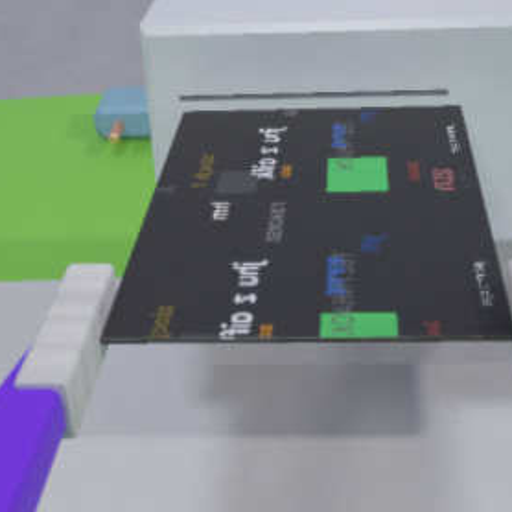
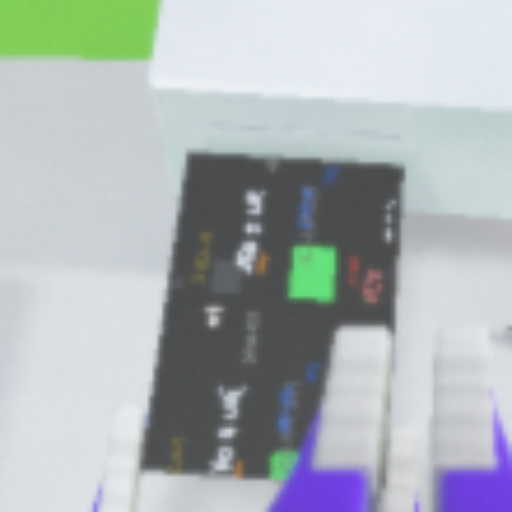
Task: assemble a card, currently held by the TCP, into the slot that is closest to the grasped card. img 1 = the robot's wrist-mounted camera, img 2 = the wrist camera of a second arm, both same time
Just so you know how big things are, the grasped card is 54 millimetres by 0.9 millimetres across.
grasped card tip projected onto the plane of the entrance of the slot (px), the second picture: [298, 130]
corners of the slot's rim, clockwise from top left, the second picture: [187, 121], [395, 134], [395, 138], [187, 124]
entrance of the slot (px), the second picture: [291, 129]
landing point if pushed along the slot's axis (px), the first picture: [321, 95]
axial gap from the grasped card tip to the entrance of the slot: 8.7 mm
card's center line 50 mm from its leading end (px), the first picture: [313, 220]
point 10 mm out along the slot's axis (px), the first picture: [311, 112]
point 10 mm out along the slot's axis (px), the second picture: [288, 162]
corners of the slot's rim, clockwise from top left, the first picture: [184, 95], [443, 89], [443, 95], [184, 101]
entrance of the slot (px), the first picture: [312, 95]
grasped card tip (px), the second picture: [295, 158]
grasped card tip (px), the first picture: [320, 110]

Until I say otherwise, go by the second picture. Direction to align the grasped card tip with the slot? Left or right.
left

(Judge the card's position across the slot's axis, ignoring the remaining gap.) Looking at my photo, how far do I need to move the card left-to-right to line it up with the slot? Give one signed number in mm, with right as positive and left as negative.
-1.8 mm
